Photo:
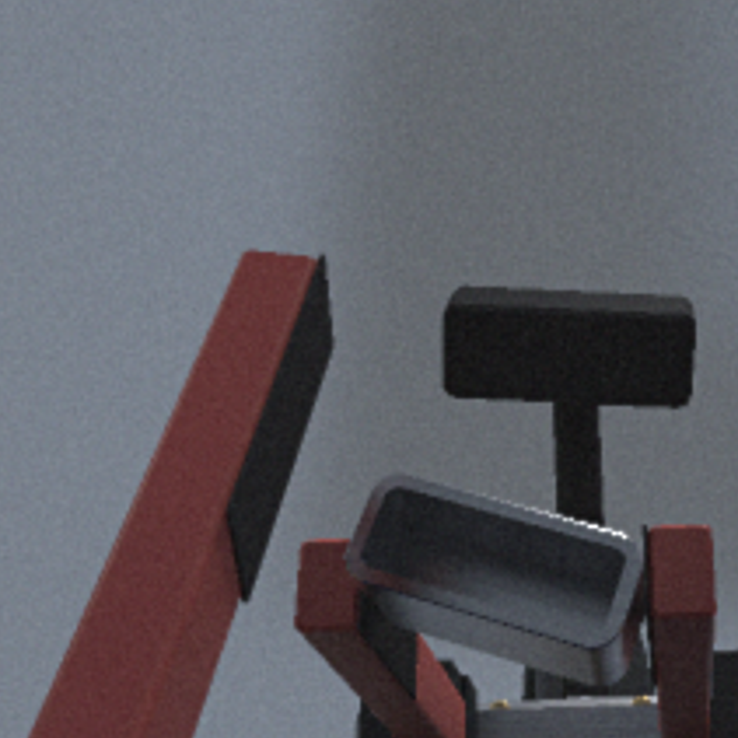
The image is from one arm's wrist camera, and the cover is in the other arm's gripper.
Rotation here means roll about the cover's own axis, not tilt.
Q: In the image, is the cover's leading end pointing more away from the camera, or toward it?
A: toward
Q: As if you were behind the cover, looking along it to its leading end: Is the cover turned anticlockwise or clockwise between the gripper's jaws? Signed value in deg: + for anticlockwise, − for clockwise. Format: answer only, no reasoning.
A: +19.1
